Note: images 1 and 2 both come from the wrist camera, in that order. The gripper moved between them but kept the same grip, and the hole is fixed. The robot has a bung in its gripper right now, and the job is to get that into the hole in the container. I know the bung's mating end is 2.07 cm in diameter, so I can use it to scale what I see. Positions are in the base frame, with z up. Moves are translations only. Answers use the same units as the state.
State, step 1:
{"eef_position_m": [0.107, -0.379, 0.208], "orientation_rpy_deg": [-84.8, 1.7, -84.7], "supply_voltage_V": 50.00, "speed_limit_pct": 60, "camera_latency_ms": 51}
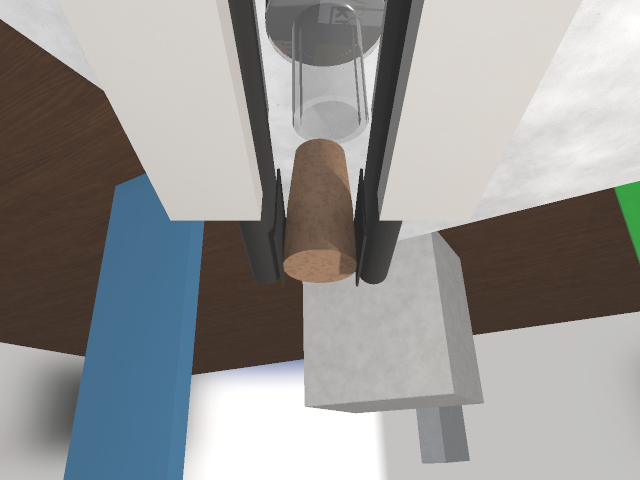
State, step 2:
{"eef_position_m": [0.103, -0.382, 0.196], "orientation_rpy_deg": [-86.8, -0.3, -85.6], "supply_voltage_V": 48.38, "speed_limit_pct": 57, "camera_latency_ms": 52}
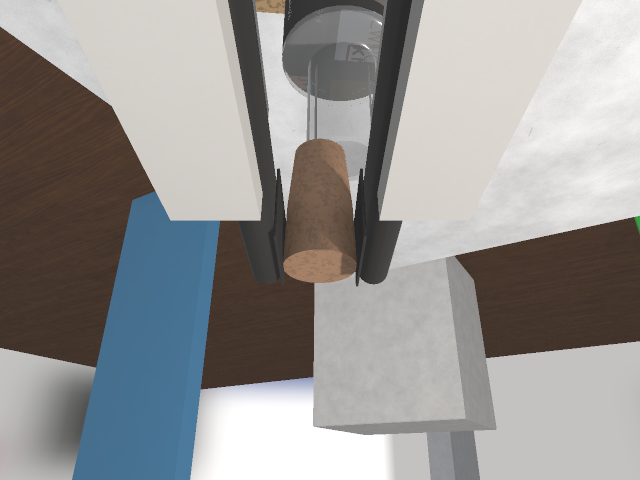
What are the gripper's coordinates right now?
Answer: [0.103, -0.382, 0.196]
